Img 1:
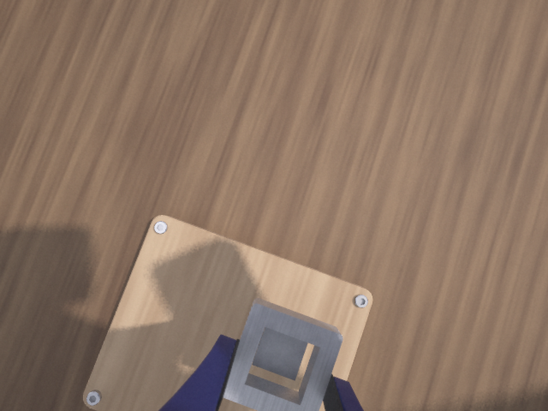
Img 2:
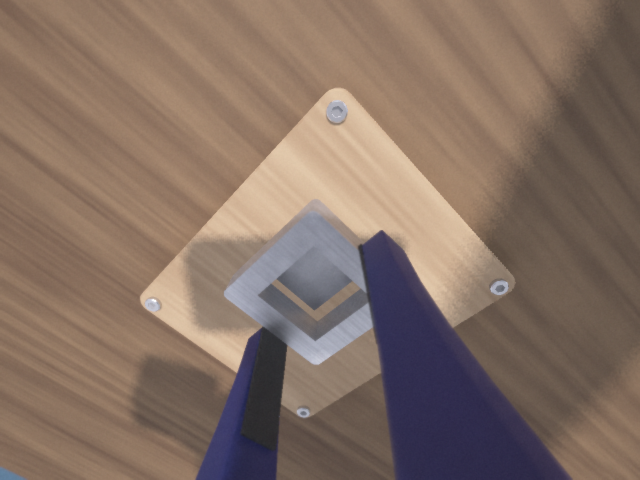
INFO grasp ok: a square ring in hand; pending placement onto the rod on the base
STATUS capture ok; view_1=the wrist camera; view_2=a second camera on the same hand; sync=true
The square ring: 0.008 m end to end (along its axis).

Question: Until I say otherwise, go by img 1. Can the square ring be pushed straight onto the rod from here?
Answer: Yes. It's lined up and straight, so slide it straight on.
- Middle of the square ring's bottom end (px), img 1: (281, 355)
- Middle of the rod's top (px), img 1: (281, 350)
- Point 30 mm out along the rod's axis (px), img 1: (285, 401)
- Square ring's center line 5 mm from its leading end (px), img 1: (282, 361)
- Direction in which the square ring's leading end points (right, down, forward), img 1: [-0.01, 0.07, 1.00]
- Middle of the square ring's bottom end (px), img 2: (316, 279)
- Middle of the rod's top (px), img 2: (313, 275)
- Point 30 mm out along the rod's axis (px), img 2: (299, 364)
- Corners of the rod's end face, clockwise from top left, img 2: (270, 273), (313, 235), (358, 276), (314, 310)
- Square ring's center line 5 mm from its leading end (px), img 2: (315, 290)
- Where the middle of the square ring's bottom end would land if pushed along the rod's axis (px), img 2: (317, 276)
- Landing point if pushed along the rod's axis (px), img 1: (281, 353)
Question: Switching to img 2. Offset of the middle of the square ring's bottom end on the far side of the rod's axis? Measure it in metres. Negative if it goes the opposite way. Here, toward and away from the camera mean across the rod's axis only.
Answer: 0.000
